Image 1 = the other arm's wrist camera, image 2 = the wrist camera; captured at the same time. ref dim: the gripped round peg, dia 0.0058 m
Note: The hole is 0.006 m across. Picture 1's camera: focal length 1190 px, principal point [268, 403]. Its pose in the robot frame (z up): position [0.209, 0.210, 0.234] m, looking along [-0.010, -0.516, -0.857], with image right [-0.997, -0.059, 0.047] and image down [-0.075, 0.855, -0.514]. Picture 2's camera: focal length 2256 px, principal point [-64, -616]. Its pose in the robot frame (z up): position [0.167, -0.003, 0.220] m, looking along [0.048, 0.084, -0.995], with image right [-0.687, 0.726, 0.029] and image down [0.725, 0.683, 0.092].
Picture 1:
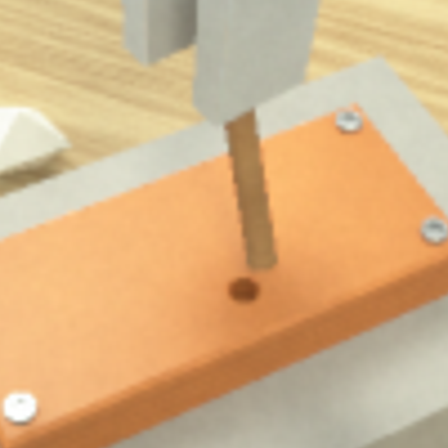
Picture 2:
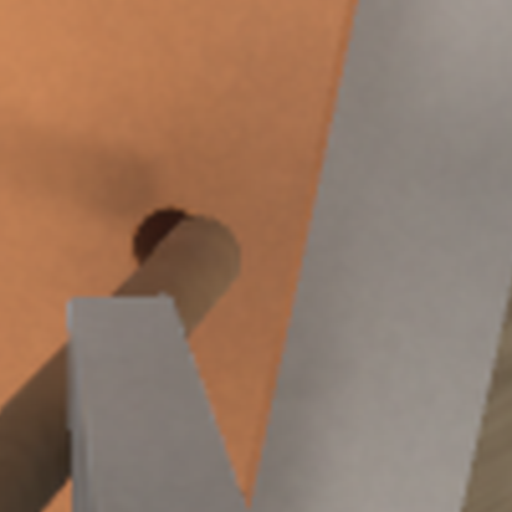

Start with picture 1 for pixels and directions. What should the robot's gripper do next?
Swing the gripped round peg's tail end 11.2° right and 23.6° to the near side, pivoting on its tip. Shift the gripped round peg 3.4 mm left and 0.6 mm to the near side. Then slide it straight in.
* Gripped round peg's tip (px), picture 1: [263, 265]
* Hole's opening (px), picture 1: [243, 289]
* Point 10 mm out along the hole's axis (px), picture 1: [245, 256]
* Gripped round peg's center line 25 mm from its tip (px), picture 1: [243, 141]
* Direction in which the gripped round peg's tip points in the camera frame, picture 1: [0.14, 0.81, 0.57]
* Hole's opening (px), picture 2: [170, 247]
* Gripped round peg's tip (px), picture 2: [206, 253]
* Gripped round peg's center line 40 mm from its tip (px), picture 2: [17, 463]
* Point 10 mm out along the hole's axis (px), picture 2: [188, 309]
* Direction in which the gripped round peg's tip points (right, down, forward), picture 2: [0.39, 0.04, 0.92]
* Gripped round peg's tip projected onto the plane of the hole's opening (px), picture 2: [193, 211]
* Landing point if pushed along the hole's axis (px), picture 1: [261, 287]
